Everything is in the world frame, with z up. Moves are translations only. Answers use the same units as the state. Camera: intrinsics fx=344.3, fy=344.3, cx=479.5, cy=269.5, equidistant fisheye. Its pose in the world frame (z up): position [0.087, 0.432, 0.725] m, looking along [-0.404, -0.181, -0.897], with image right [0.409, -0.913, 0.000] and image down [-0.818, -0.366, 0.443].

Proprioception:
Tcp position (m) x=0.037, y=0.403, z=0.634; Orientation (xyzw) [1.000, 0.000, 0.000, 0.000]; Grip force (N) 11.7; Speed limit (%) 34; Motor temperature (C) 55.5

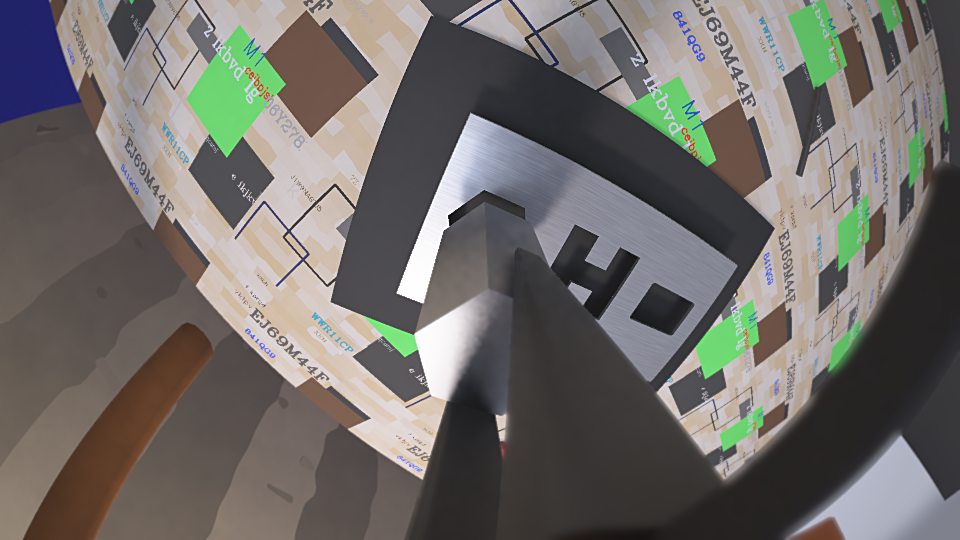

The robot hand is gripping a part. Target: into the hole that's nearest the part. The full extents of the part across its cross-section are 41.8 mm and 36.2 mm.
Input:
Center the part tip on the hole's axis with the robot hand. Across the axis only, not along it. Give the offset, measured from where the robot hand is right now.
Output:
x=0.000, y=0.000, z=0.000
